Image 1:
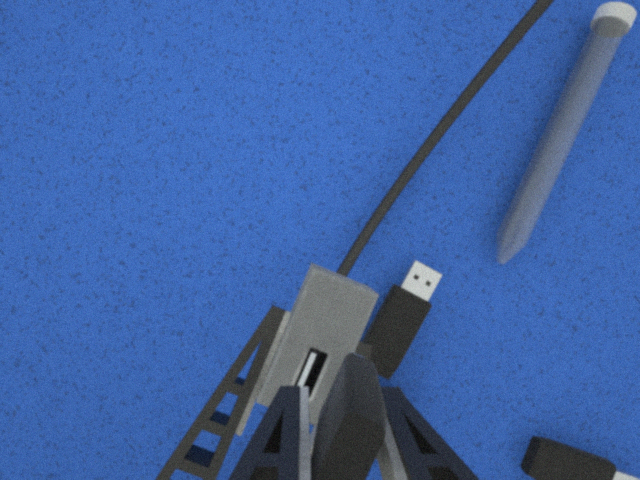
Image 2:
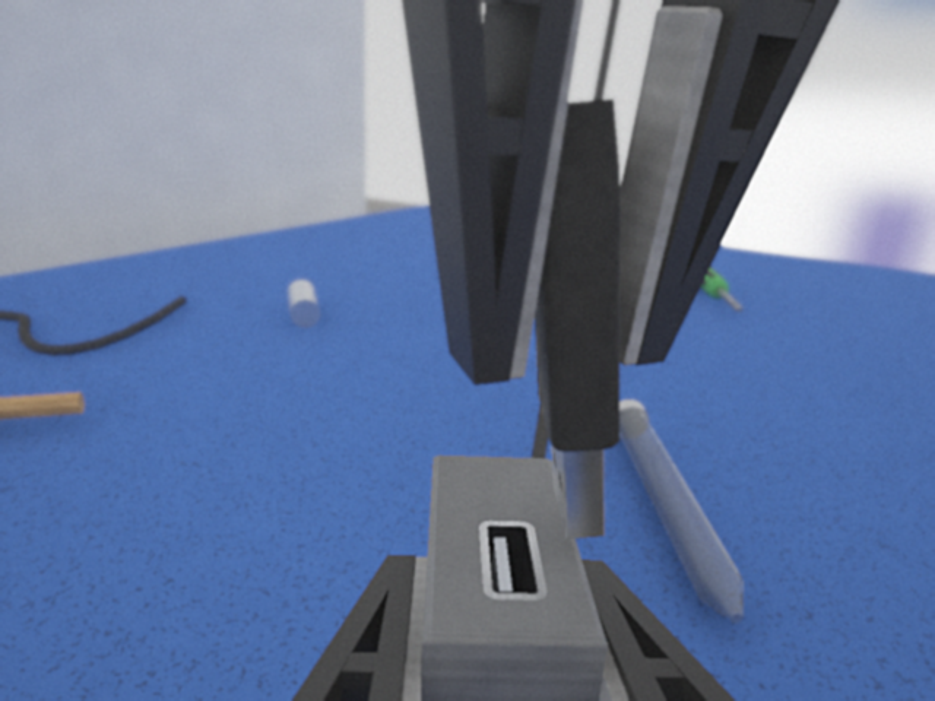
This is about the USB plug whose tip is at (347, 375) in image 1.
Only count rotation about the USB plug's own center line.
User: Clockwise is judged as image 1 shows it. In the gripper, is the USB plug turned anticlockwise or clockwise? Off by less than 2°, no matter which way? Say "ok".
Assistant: Clockwise
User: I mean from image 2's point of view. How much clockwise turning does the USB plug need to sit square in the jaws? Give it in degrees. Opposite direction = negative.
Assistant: -23.2
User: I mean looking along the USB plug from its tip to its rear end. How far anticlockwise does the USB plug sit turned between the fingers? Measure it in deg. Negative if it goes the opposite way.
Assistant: 23.2
